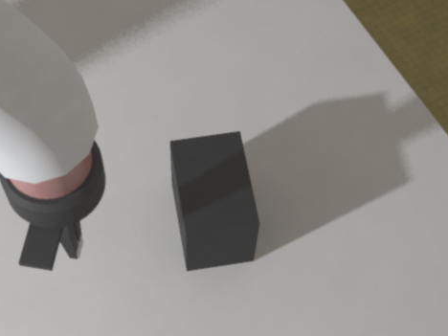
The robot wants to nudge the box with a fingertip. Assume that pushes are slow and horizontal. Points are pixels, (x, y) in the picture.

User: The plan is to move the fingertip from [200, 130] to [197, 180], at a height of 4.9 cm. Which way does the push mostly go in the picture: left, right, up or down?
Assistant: down

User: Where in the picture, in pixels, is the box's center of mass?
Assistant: [212, 202]

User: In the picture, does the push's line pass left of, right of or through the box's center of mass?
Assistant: Left of it

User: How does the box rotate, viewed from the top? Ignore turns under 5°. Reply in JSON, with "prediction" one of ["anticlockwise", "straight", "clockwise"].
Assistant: {"prediction": "anticlockwise"}
